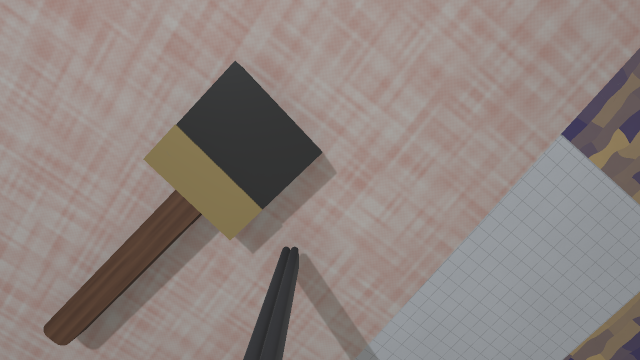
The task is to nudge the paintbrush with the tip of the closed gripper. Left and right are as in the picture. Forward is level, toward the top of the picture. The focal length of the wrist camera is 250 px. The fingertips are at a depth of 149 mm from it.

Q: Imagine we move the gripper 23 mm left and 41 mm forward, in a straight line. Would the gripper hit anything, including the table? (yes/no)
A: yes

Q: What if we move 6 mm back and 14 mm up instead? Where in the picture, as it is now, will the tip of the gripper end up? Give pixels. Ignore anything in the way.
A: (287, 281)

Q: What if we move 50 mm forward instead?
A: (289, 175)

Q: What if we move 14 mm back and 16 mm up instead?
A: (287, 296)

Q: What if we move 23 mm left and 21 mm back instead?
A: (253, 289)
